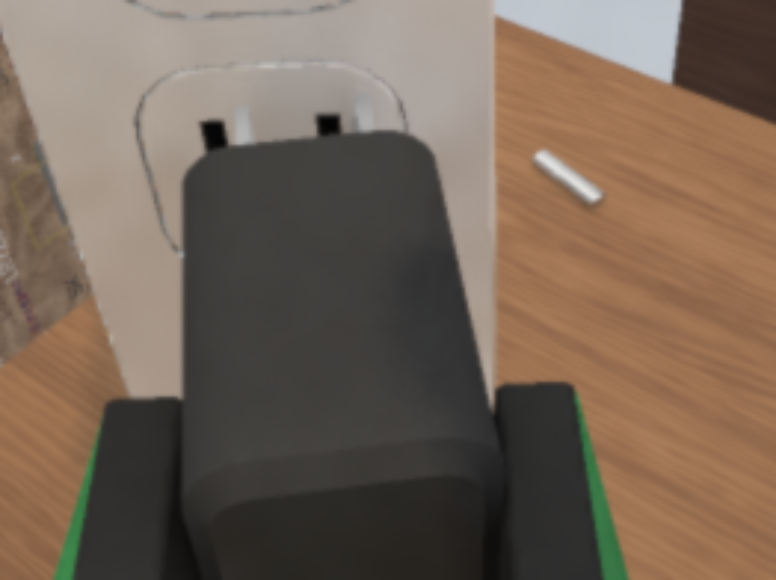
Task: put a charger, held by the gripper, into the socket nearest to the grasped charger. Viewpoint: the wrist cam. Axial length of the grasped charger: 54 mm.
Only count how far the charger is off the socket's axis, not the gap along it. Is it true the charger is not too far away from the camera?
Yes
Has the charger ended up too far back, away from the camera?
No
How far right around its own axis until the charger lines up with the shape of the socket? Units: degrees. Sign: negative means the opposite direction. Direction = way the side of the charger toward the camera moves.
-1.4
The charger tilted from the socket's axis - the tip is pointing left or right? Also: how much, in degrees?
left, 6.1 degrees
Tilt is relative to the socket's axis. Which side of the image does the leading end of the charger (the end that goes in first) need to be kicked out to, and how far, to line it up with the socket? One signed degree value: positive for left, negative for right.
-6.1°
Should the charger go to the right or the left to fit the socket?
It should go to the left.
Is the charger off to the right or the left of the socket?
It's off to the right.
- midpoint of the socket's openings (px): (279, 178)
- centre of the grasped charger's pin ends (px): (308, 157)
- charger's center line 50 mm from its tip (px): (352, 550)
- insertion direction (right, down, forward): [-0.03, -0.72, 0.70]
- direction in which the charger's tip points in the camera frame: [-0.14, -0.72, 0.68]
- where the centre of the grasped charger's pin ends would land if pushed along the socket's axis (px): (308, 146)
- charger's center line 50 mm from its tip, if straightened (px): (288, 552)
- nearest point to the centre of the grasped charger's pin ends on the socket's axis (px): (279, 188)
